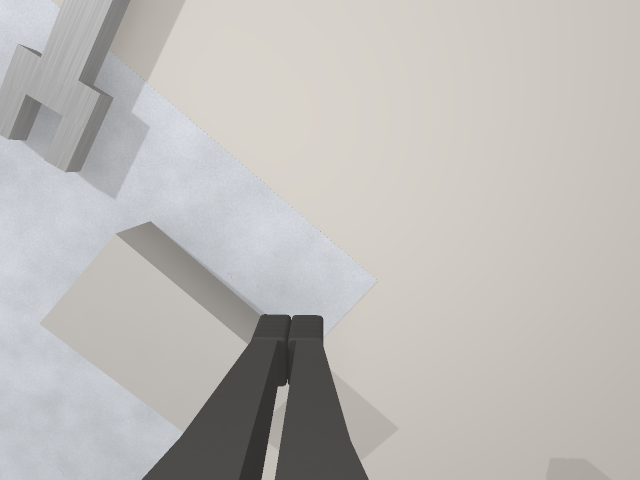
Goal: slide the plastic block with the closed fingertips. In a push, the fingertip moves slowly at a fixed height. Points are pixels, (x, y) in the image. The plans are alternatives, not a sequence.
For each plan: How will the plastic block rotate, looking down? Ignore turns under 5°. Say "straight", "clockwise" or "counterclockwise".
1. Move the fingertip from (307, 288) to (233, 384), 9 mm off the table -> clockwise
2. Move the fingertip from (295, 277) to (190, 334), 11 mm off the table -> straight
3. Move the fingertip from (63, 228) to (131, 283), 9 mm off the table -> straight
